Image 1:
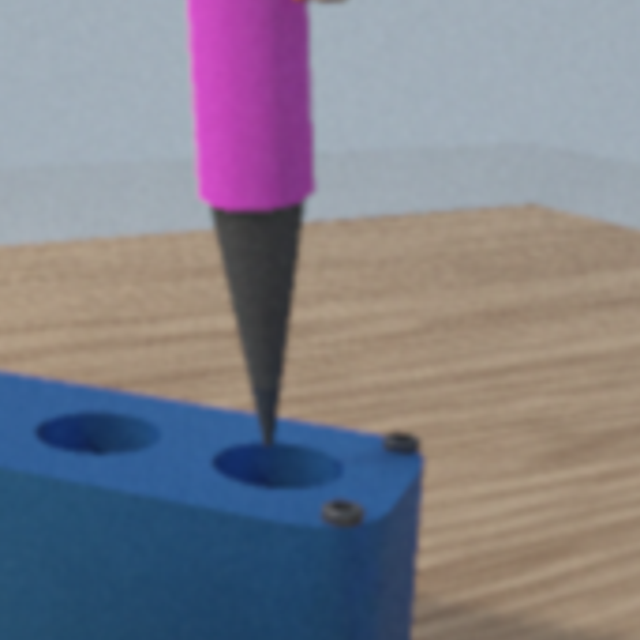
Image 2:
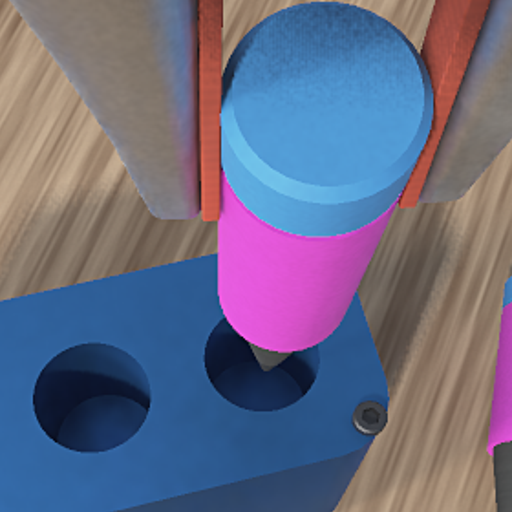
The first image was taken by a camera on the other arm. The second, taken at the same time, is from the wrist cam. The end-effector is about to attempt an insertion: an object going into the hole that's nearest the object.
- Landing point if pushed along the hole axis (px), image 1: (267, 472)
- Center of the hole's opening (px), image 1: (278, 465)
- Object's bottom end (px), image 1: (268, 443)
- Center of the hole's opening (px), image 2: (261, 357)
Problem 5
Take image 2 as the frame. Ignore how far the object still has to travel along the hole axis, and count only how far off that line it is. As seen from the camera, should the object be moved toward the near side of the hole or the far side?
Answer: far
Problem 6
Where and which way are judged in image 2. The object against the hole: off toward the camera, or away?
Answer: toward the camera
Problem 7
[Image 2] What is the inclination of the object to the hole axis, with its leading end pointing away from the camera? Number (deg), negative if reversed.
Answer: +9
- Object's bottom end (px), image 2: (266, 366)
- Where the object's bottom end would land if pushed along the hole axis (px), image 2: (264, 377)
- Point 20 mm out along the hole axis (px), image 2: (268, 307)
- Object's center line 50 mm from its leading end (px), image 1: (254, 140)
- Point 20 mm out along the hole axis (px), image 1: (284, 346)
